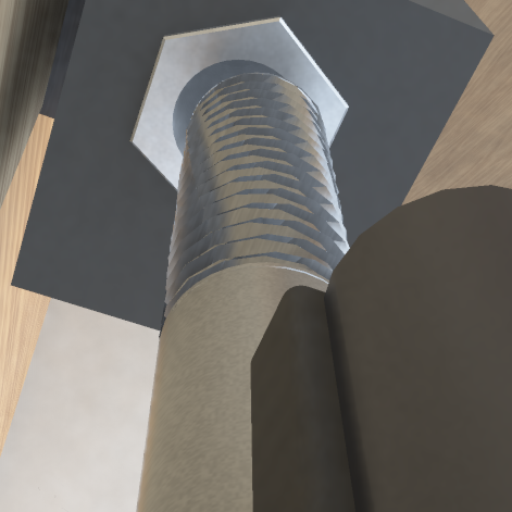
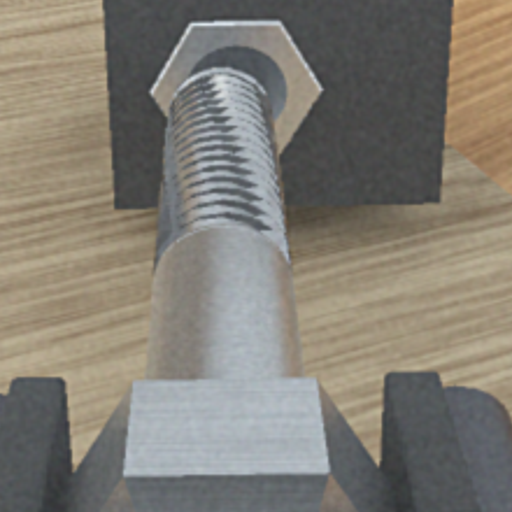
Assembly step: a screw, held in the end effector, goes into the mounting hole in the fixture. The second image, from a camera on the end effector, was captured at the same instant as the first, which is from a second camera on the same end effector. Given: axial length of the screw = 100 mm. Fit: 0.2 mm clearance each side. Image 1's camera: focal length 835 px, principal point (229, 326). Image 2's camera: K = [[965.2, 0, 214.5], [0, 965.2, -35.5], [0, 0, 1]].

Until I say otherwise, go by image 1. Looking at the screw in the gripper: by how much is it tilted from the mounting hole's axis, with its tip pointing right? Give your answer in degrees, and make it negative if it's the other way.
0.0
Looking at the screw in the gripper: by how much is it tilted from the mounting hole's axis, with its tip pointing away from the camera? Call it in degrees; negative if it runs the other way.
0.0
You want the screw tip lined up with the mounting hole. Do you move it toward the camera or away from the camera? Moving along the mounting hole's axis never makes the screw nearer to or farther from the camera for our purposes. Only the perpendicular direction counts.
away
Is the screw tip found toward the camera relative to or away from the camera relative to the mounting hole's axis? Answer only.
toward
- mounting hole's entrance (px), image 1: (237, 125)
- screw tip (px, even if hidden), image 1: (255, 137)
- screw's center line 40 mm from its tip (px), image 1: (260, 288)
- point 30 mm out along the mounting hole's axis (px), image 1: (237, 214)
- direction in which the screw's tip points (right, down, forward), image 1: [0.01, -0.57, 0.82]
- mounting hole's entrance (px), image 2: (236, 92)
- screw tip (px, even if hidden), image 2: (220, 112)
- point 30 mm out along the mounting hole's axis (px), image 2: (240, 170)
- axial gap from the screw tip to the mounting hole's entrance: 11.4 mm
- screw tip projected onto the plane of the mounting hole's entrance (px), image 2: (219, 86)
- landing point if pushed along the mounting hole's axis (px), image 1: (254, 109)
